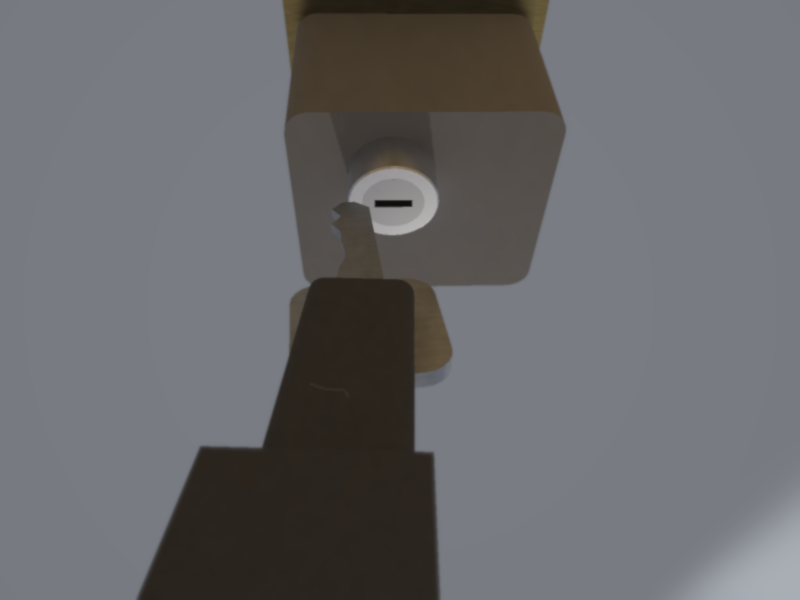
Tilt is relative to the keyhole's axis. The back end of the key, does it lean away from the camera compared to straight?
No
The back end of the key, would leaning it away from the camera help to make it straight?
Yes
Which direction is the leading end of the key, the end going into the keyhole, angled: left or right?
left
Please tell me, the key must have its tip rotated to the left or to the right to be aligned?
To the right.
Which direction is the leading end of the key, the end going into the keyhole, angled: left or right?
left
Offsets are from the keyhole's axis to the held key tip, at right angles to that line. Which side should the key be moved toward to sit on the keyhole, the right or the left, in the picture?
right
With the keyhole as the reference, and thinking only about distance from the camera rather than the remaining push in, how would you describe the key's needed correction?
Further from the camera
